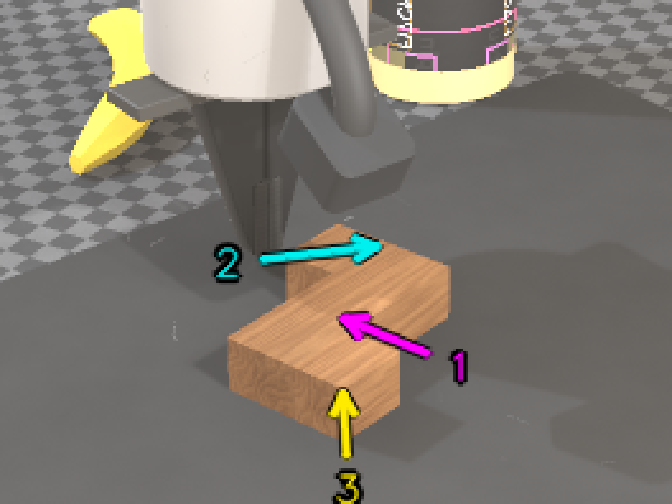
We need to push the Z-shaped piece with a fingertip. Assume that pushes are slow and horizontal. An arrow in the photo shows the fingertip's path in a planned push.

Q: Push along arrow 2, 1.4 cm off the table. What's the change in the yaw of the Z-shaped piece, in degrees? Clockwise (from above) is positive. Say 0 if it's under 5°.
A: 18
